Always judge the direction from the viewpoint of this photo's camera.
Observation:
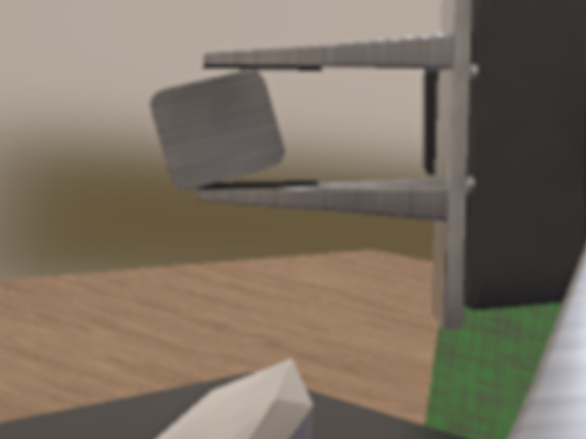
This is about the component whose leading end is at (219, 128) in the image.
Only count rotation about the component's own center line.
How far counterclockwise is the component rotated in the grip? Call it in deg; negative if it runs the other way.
16
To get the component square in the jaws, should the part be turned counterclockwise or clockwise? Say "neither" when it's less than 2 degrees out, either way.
Clockwise
